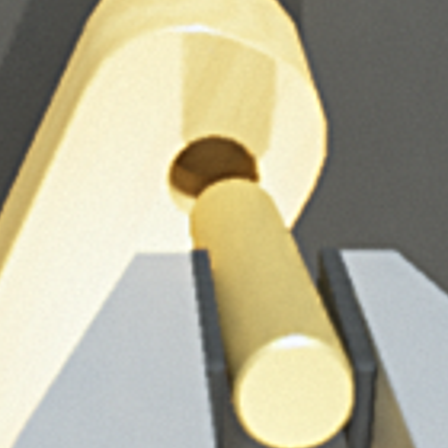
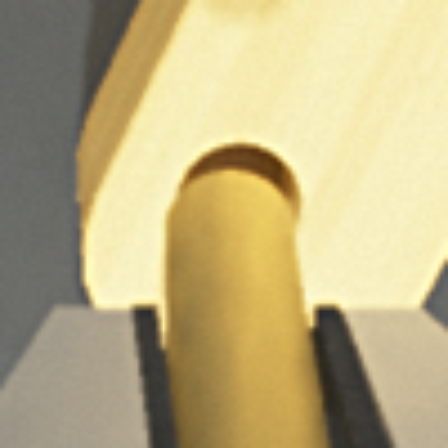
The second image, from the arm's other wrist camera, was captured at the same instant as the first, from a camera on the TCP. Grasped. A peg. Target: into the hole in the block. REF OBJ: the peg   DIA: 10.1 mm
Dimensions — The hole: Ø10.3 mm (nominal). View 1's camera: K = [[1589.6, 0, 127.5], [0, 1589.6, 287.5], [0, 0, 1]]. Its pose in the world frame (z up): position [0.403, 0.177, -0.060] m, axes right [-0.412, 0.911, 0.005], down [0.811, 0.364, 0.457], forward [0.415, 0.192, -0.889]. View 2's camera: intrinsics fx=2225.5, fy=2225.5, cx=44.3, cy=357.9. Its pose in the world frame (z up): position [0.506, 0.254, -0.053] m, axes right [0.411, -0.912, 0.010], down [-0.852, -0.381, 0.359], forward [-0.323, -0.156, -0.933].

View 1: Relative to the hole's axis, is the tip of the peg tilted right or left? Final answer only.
Left
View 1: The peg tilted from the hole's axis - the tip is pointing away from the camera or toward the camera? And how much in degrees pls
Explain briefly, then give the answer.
If it were straight, the peg would be seen about 25° from end-on
It's seen about 19° from end-on
Its rear end leans 25 - 19 = 6° toward the camera, so its tip points away from the camera
Final answer: 6° away
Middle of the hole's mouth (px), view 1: (213,179)
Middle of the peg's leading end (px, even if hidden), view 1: (234,222)
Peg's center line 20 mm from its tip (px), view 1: (256,286)
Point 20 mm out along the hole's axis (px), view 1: (223,257)
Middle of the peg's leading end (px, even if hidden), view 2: (227,229)
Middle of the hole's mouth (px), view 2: (238,204)
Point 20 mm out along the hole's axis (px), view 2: (263,285)
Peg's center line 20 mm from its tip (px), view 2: (239,348)
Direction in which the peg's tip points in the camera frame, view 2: [0.03, -0.47, 0.88]
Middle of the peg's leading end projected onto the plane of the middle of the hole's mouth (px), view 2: (217,193)
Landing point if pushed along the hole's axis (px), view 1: (228,187)
